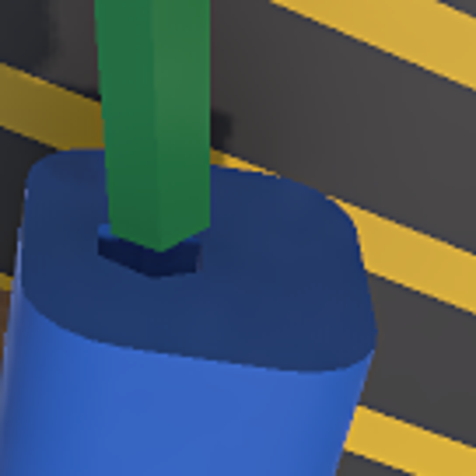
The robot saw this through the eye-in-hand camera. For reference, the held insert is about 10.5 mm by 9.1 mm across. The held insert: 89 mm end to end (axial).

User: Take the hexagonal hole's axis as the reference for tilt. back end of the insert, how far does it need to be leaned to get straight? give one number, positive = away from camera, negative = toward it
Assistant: +18°
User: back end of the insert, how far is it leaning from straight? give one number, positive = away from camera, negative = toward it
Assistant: -18°
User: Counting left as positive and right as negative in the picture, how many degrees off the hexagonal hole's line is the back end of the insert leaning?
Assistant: 11°
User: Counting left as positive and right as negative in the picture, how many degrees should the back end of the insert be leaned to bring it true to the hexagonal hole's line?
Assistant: -11°
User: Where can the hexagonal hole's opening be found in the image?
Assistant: (150, 247)
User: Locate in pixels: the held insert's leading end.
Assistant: (159, 213)
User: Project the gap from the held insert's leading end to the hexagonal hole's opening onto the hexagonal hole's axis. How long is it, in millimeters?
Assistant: 3.9 mm
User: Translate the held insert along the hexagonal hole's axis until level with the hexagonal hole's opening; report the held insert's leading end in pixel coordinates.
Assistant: (151, 253)
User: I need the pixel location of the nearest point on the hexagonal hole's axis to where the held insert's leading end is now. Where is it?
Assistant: (158, 208)
